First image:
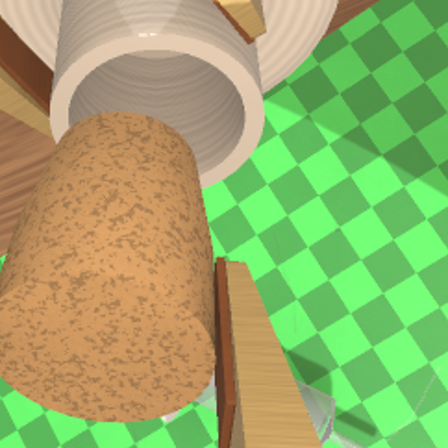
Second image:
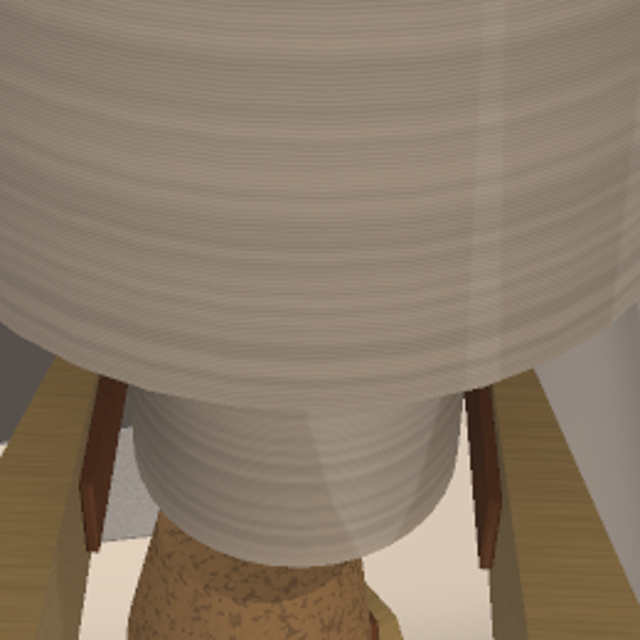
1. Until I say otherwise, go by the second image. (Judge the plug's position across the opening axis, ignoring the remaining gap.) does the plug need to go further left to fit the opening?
no
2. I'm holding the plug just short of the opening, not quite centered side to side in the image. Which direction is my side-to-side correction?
Rightward.
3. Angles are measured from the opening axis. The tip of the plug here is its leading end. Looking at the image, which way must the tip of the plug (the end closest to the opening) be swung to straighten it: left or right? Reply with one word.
left
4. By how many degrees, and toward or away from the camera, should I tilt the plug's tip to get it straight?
3 degrees, toward the camera.
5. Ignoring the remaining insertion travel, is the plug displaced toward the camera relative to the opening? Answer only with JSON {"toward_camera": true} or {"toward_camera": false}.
{"toward_camera": true}
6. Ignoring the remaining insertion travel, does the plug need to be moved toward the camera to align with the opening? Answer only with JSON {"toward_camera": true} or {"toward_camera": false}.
{"toward_camera": false}
